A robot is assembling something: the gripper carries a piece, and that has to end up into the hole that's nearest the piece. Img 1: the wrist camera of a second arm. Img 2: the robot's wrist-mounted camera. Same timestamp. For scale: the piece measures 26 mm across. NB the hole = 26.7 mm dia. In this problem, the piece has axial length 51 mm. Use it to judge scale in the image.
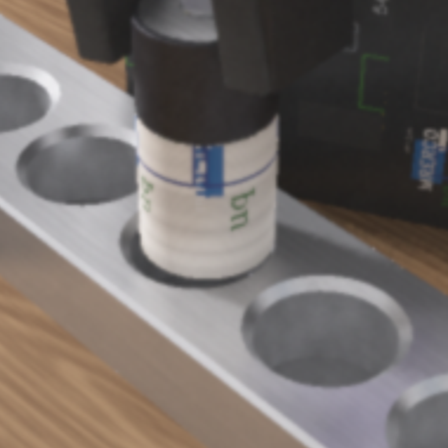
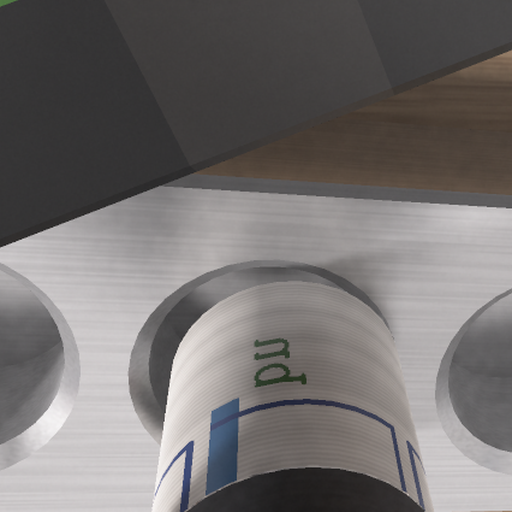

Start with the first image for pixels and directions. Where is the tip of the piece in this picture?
[207, 238]

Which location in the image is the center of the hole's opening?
[196, 239]

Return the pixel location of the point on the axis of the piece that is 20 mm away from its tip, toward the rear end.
[207, 152]

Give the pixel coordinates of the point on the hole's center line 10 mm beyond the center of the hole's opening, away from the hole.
[196, 198]

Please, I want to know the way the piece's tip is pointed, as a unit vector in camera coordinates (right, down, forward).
[0.05, 0.74, 0.67]

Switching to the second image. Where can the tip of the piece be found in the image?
[287, 377]

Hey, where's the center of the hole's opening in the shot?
[266, 375]

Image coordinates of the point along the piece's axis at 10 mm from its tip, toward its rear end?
[290, 433]

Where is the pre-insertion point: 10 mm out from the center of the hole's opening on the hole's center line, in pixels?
[267, 431]

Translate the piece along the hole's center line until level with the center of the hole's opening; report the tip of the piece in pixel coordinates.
[287, 370]

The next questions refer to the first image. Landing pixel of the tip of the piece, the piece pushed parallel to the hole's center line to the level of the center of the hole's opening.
[207, 243]

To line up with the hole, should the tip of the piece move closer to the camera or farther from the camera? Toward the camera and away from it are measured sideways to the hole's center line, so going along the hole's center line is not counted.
farther

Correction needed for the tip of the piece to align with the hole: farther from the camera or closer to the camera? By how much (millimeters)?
1 mm farther

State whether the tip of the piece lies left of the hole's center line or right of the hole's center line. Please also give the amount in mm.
2 mm right

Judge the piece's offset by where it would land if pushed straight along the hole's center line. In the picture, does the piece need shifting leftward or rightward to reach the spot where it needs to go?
It needs shifting leftward.

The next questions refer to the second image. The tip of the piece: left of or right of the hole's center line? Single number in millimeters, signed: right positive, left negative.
2

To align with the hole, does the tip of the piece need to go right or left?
left
